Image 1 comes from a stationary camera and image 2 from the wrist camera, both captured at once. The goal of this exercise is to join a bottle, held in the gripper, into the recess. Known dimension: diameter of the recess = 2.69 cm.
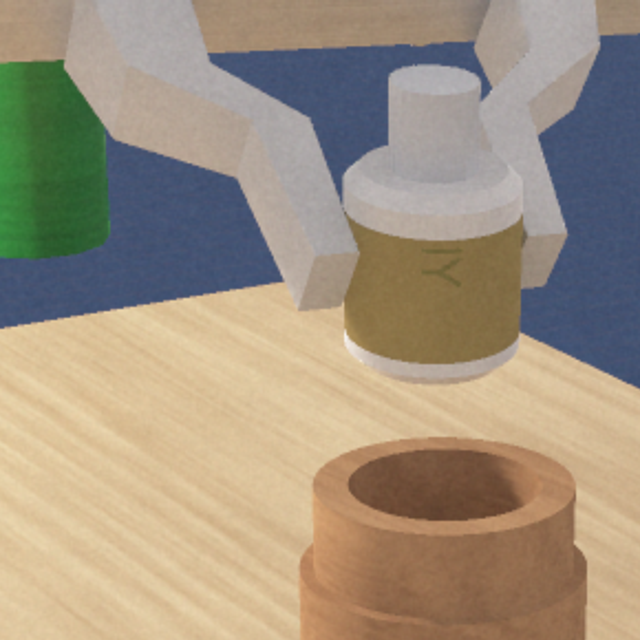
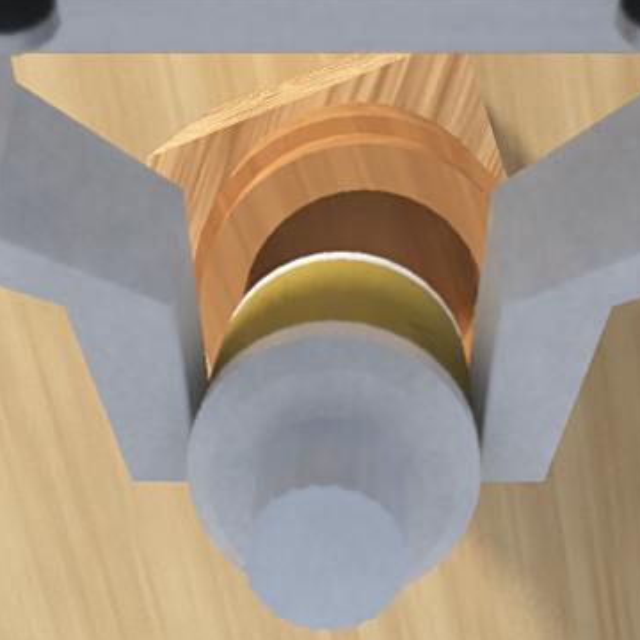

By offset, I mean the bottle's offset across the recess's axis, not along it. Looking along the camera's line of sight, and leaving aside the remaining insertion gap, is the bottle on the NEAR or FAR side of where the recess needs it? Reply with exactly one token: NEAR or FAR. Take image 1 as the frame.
NEAR
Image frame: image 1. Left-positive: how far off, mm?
1.9 mm
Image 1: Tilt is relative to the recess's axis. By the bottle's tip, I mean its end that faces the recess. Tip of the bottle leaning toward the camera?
No
